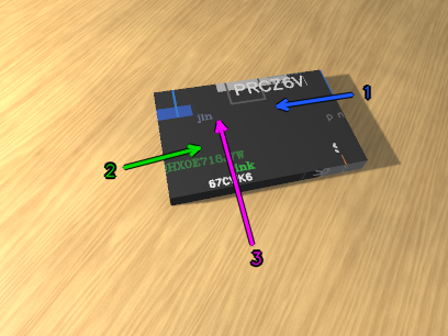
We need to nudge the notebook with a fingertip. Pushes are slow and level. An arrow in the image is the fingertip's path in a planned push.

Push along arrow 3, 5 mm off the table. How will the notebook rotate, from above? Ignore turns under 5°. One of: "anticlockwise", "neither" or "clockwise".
clockwise
